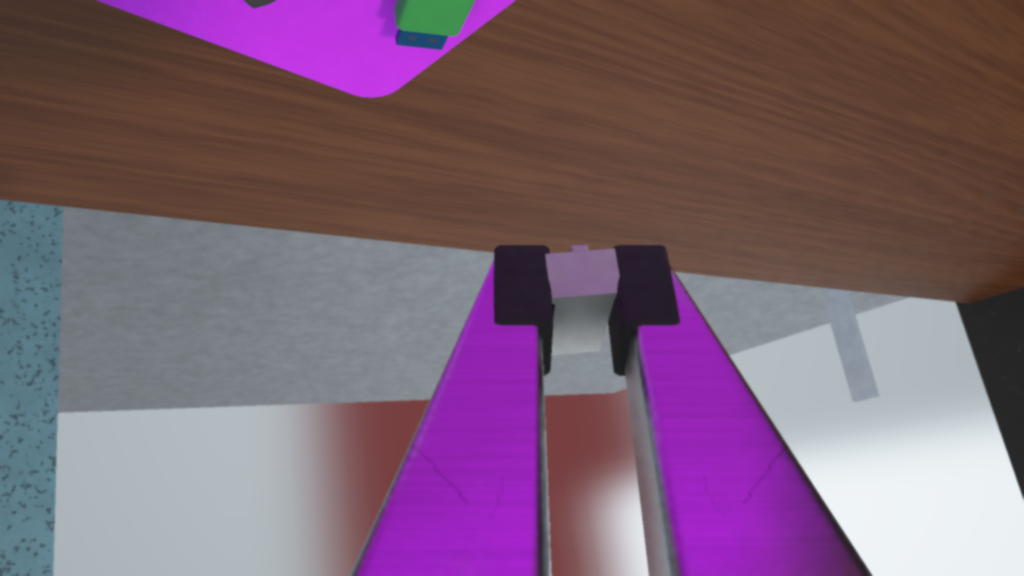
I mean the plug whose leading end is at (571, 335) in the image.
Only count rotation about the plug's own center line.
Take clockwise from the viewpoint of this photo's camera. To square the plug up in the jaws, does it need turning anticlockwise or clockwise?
clockwise
